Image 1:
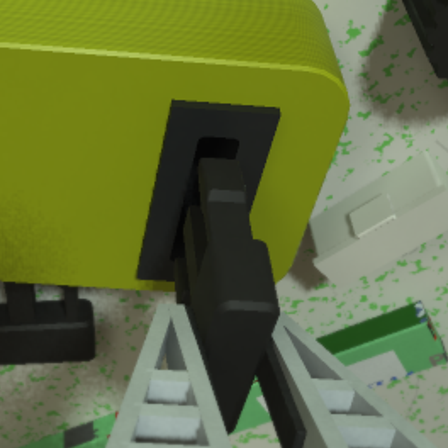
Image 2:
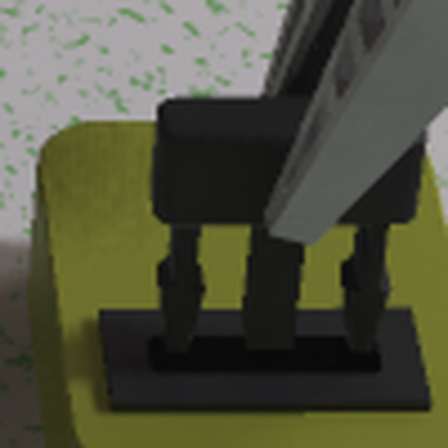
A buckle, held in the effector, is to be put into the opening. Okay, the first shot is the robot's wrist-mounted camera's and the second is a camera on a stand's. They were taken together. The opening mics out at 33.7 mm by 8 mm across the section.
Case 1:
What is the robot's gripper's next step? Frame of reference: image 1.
It's lined up and straight, so slide it straight in.
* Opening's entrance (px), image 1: (202,204)
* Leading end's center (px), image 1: (204,217)
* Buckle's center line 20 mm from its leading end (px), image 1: (214,289)
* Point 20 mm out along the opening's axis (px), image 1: (212,274)
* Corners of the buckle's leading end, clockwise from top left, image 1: (200,157), (239,160), (207,270), (173,268)
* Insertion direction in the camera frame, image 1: [0.01, -0.75, 0.66]
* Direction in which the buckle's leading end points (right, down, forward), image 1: [0.01, -0.75, 0.66]
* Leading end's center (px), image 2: (266,334)
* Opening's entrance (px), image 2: (263,354)
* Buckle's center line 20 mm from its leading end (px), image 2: (278,229)
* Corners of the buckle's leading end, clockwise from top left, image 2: (160,317), (365,317), (372,351), (166,352)
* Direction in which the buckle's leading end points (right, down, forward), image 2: [0.01, 0.79, 0.62]
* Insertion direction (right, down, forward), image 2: [0.01, 0.79, 0.62]
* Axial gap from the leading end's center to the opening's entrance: 3.9 mm
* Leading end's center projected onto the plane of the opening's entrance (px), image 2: (263,354)
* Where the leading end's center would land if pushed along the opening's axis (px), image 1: (202,204)
